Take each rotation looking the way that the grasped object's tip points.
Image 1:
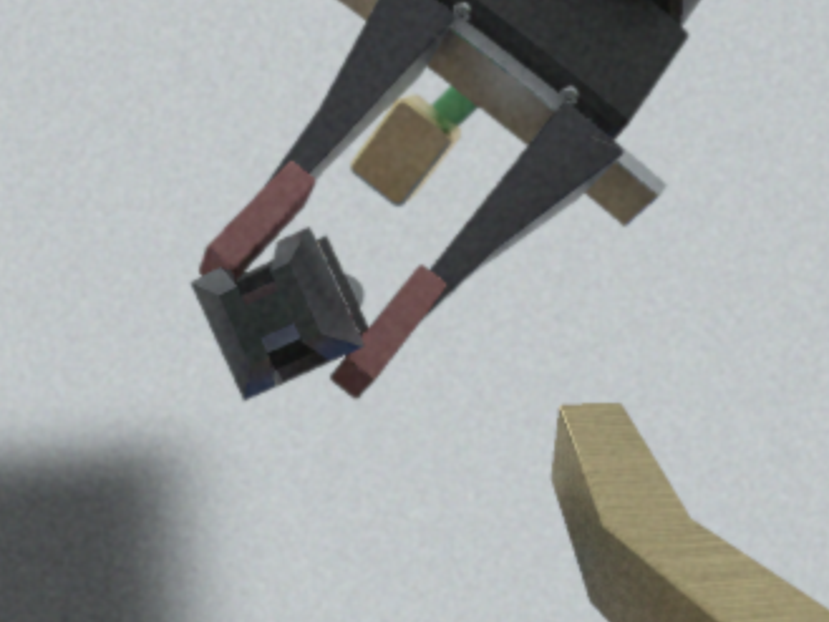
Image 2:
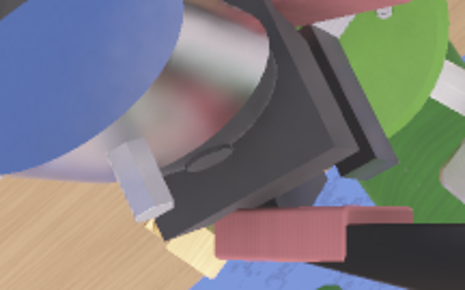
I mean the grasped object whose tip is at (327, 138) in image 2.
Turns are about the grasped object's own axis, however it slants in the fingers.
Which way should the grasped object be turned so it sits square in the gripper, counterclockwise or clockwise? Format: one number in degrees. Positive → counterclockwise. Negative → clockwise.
-26.7
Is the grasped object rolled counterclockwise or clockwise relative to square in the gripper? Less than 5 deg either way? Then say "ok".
counterclockwise
